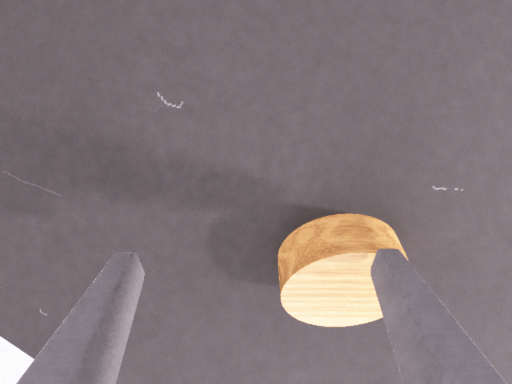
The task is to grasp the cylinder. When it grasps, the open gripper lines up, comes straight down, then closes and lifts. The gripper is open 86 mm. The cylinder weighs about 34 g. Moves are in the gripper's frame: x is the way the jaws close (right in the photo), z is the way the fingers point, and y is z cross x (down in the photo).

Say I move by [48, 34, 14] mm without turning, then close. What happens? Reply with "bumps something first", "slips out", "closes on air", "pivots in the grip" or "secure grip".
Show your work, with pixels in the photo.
Open fingertips: [267, 282] and [448, 279]
Their height above the table: 11 mm
Way in: clear.
The fingers overlap it by 10 mm from their tips.
Width at the pads: 58 mm
Once gripped, the pads press on it head-on.
Weight: about 34 g
Center of mass: [341, 274], 5 mm horizontally from the middle of where it's gripped
The pads can hold that.
Answer: secure grip
